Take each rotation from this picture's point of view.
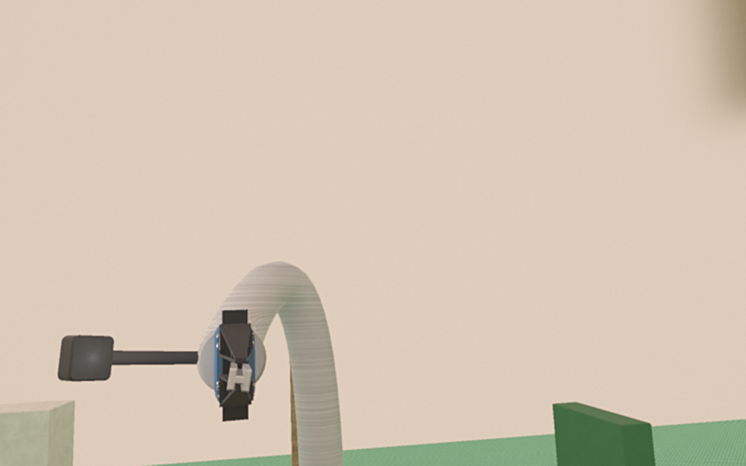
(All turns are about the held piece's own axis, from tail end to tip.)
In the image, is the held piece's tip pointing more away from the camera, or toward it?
toward
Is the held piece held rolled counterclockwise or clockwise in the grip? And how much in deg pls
clockwise, 9°
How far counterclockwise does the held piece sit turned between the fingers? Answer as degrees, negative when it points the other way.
-9
